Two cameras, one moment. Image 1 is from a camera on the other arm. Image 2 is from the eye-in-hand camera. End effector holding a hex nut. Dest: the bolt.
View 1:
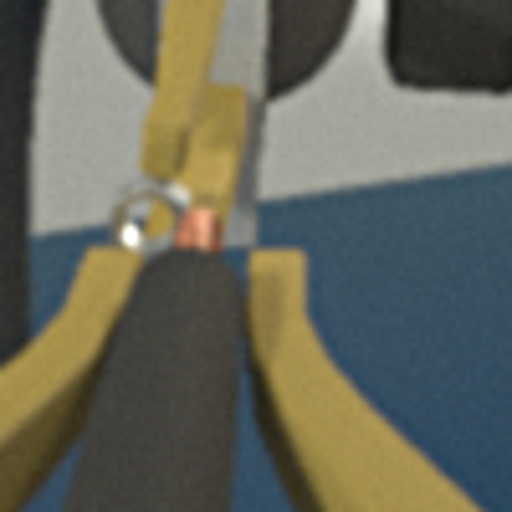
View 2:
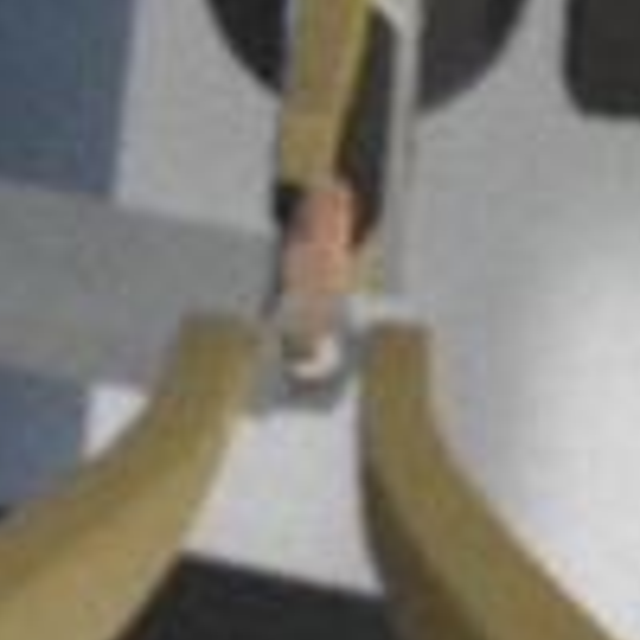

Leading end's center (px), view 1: [148, 225]
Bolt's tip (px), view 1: [200, 230]
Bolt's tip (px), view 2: [311, 270]
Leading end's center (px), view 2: [310, 340]
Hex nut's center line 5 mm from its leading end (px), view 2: [304, 361]
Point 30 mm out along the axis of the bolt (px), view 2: [282, 410]
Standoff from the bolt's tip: 0.4 mm
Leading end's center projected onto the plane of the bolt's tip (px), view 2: [311, 338]
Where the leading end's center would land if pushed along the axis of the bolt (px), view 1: [148, 226]
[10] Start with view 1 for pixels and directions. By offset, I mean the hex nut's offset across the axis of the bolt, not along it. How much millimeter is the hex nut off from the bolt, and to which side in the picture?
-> 6.5 mm to the left
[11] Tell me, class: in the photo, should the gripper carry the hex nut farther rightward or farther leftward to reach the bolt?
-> It should carry it farther rightward.
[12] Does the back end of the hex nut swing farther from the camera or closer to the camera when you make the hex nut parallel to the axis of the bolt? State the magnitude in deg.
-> Can't tell exactly from this view: probably between 13° closer and 16° farther. I'd look again from closer, or from another side.
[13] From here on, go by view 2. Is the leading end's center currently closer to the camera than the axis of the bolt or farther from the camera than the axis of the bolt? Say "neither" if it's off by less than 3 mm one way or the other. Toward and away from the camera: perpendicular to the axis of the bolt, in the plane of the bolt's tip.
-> Farther
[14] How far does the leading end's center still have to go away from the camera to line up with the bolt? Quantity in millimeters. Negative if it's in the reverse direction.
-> -6.5
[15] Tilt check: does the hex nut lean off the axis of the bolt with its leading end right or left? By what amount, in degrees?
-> Hard to tell from this view: probably between 22° left and 7° right. I'd look again from closer, or from another side.
